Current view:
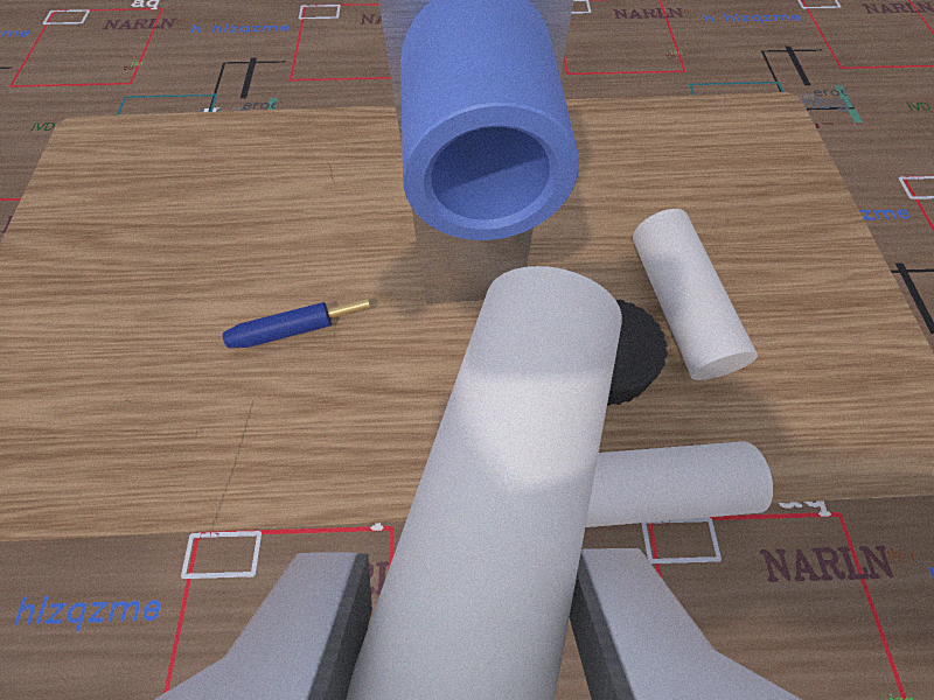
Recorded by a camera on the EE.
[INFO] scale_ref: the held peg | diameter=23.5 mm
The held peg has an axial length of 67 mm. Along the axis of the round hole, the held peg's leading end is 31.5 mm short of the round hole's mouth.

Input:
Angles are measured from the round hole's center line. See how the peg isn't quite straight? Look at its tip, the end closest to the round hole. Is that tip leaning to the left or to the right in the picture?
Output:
Right

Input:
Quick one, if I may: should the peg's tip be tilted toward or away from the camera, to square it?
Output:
Toward

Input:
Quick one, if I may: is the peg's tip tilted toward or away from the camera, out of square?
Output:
Away

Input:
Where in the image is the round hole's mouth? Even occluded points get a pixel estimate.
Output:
(491, 184)

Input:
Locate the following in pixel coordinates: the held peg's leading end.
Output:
(551, 312)

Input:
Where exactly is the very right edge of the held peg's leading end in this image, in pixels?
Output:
(621, 321)

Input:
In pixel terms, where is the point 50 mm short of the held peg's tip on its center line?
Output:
(467, 630)

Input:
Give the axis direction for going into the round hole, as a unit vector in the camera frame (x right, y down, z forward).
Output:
[-0.07, -0.90, 0.43]

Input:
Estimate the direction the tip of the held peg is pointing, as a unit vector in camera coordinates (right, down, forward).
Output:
[0.29, -0.84, 0.46]

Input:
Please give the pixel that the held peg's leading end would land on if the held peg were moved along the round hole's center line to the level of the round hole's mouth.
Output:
(528, 178)

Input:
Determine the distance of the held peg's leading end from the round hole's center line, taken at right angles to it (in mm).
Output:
7.6 mm
